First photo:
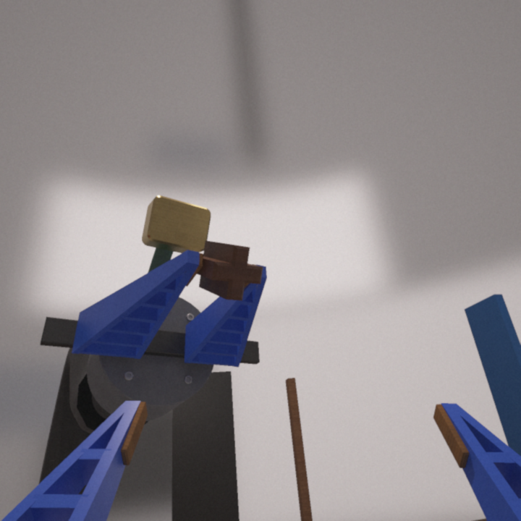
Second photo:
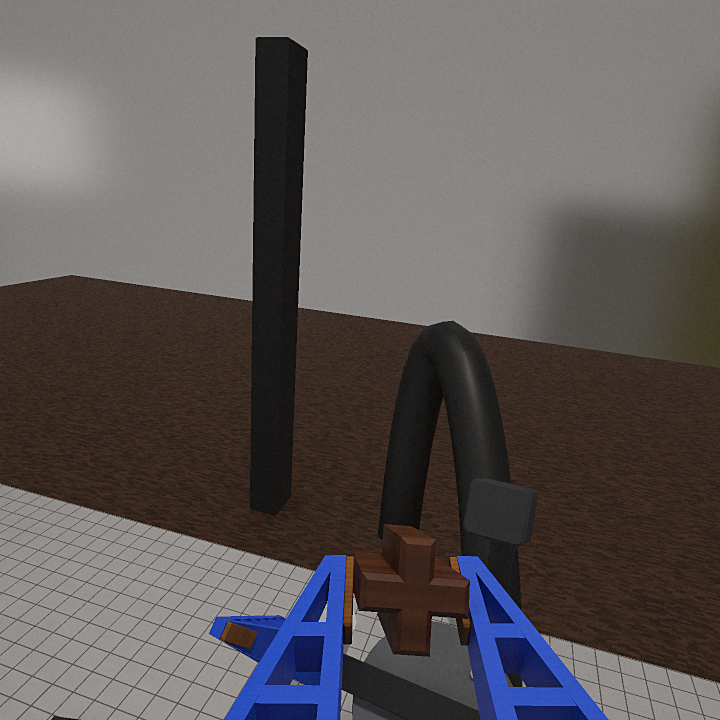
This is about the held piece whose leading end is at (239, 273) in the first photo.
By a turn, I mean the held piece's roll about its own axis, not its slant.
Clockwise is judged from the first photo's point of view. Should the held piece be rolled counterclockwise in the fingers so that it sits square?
no

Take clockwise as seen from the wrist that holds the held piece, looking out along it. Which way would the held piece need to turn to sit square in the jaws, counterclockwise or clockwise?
counterclockwise

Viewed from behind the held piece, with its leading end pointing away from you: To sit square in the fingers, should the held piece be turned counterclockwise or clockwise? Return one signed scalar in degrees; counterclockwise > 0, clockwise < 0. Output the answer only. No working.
5

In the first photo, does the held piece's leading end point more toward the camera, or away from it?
toward
